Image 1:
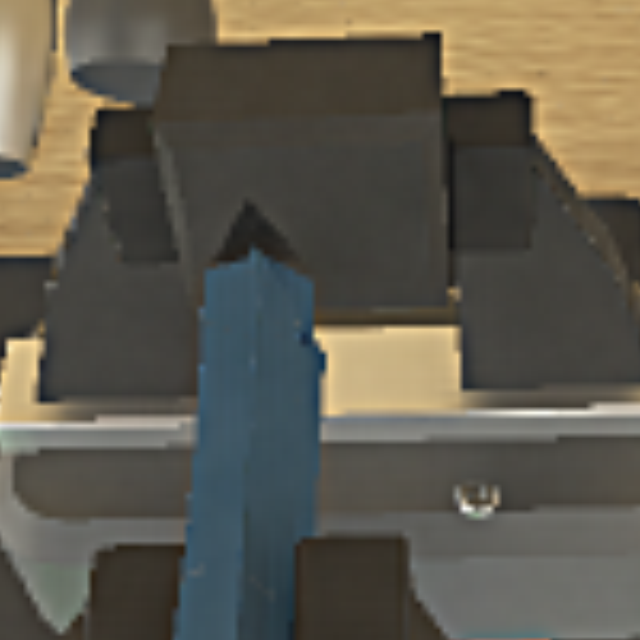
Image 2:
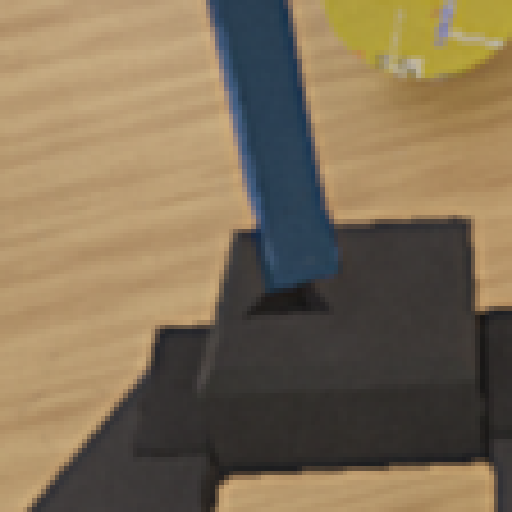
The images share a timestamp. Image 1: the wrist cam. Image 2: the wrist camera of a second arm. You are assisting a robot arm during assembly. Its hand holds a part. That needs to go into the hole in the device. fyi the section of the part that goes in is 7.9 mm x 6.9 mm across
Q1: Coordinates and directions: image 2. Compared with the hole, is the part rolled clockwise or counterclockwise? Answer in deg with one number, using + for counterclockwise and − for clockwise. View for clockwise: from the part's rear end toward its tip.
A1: 19
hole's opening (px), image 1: (254,241)
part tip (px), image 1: (269,277)
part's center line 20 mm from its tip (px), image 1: (260,423)
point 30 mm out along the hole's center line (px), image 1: (227,457)
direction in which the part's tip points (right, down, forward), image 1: [-0.01, -0.76, 0.65]
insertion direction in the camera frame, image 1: [0.02, -0.74, 0.67]
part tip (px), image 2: (298,269)
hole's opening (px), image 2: (290,295)
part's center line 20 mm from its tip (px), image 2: (267,111)
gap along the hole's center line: 4.6 mm
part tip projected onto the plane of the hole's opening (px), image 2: (306,300)
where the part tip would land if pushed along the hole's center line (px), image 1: (273,247)
